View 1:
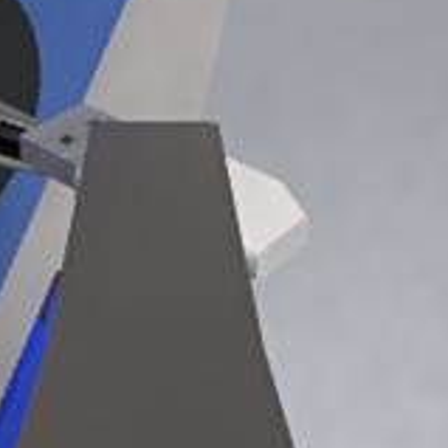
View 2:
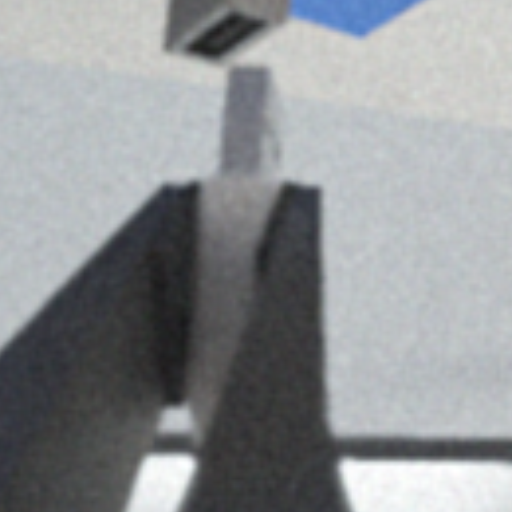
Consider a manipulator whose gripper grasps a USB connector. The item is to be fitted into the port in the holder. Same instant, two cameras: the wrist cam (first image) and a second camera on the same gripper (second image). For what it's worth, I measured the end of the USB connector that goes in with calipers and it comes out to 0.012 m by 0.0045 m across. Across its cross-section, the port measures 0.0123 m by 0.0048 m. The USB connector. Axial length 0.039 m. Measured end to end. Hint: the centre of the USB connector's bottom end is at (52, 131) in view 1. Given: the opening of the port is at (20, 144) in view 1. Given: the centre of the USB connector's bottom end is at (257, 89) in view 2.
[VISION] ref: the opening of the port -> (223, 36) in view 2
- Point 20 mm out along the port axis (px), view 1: (124, 197)
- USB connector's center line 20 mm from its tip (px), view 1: (161, 186)
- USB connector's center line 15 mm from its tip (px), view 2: (245, 228)
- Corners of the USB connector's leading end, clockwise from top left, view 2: (226, 64), (271, 64), (286, 113), (244, 112)
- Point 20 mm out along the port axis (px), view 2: (206, 219)
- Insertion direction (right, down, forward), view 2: [0.01, -0.95, 0.32]
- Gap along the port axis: 5 mm
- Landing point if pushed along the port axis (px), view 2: (261, 41)
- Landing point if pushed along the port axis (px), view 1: (24, 117)

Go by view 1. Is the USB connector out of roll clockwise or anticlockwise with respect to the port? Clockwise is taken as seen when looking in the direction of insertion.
Anticlockwise

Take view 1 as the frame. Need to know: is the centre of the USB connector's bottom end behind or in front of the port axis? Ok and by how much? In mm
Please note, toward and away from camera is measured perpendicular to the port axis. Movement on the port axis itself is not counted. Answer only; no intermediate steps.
2 mm in front

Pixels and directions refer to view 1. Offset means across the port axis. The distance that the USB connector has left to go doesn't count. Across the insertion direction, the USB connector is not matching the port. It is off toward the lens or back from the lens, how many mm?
Toward the lens, 2 mm.

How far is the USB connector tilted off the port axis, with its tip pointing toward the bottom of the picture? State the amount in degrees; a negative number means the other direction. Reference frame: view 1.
0

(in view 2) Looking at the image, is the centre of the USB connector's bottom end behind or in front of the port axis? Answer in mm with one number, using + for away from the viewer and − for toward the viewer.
0

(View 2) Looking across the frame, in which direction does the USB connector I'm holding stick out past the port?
To the right.

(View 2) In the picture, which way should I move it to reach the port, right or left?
left
